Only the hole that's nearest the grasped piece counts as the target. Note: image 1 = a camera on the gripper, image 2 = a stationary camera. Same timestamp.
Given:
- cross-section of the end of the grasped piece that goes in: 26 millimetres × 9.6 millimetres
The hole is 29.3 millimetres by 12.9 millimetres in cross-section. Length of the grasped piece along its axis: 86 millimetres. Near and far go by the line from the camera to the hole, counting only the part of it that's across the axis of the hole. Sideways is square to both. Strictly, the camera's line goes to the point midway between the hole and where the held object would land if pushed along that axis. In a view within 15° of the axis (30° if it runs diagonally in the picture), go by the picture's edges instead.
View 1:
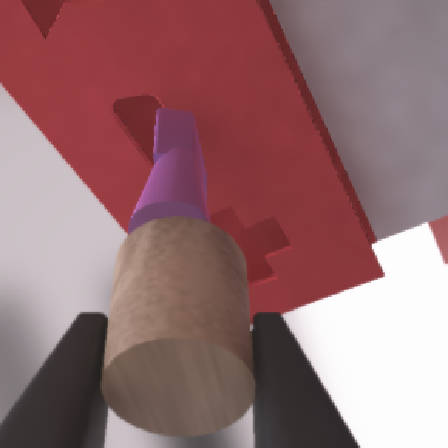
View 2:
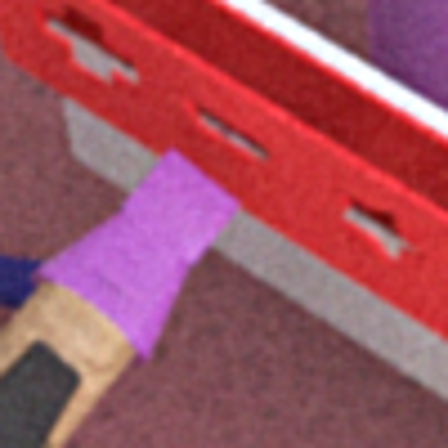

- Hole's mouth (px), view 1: (155, 136)
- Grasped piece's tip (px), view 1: (183, 146)
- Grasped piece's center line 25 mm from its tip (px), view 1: (182, 200)
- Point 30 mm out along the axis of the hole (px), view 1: (149, 198)
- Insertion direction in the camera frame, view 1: [0.00, -0.79, 0.62]
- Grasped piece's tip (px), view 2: (202, 181)
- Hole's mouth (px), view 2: (227, 135)
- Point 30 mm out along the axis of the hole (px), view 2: (162, 211)
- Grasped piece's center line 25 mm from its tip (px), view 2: (148, 246)
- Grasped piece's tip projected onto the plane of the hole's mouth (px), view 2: (227, 151)
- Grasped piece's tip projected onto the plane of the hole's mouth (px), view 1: (185, 123)
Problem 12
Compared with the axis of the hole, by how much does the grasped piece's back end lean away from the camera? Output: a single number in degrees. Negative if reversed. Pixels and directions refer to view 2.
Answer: 1
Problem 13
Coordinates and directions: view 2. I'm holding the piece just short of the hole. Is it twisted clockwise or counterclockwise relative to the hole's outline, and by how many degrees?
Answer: Clockwise, 19 degrees.
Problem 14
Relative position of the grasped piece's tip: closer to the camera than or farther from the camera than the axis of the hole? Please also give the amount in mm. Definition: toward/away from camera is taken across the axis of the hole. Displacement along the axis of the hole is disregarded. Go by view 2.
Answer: 9.5 mm farther
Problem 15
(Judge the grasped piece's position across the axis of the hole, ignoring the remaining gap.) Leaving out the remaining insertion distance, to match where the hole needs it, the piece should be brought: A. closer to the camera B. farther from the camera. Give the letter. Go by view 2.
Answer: A
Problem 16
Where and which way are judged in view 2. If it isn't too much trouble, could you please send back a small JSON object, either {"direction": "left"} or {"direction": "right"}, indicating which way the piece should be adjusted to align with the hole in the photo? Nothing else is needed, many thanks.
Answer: {"direction": "left"}
